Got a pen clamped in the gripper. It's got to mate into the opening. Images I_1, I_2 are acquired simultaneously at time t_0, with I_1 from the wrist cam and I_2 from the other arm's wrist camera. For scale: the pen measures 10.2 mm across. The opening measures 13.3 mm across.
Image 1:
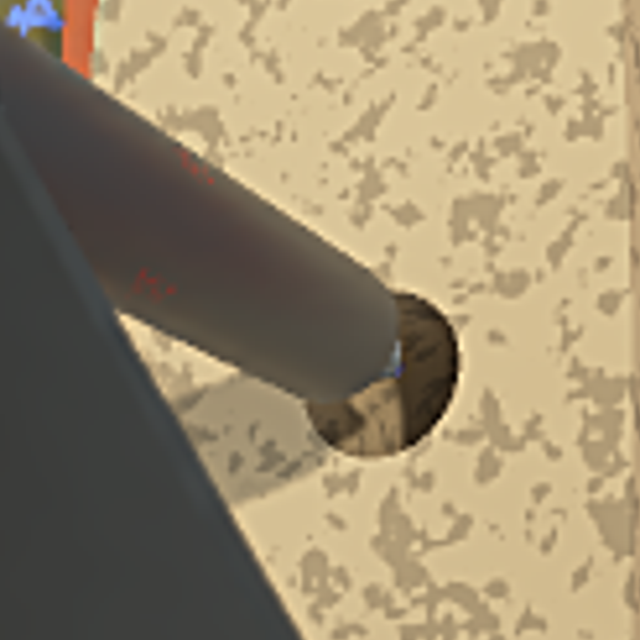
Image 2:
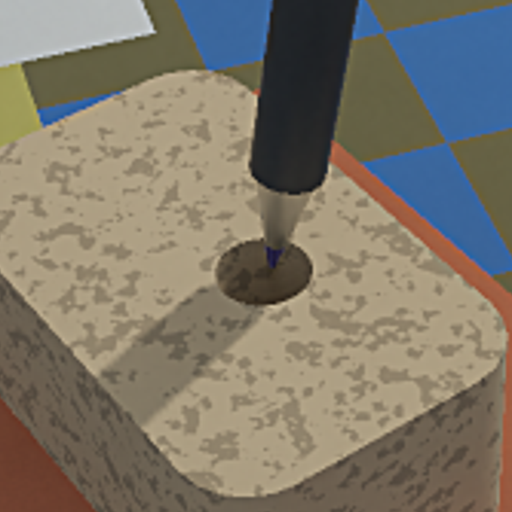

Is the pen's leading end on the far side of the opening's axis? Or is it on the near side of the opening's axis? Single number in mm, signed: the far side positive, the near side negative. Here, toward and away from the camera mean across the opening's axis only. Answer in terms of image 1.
-1

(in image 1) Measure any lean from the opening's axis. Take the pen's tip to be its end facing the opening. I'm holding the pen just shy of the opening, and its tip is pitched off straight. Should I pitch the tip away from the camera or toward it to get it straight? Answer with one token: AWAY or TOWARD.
TOWARD

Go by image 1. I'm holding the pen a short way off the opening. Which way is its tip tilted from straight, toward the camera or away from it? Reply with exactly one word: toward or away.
away
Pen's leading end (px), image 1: [396, 369]
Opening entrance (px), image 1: [380, 374]
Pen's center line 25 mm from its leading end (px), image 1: [293, 310]
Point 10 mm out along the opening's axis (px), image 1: [322, 343]
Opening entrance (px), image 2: [263, 271]
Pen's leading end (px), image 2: [271, 265]
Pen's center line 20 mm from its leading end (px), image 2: [290, 151]
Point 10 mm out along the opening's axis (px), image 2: [258, 216]
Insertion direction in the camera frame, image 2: [0.03, 0.65, 0.76]
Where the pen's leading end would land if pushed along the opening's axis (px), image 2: [272, 266]
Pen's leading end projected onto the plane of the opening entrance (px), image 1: [398, 369]

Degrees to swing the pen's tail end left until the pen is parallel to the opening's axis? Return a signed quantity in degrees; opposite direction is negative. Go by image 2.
10

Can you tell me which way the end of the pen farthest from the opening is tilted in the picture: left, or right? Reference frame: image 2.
Right

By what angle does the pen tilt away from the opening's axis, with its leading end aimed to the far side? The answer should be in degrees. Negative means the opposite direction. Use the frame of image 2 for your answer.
0
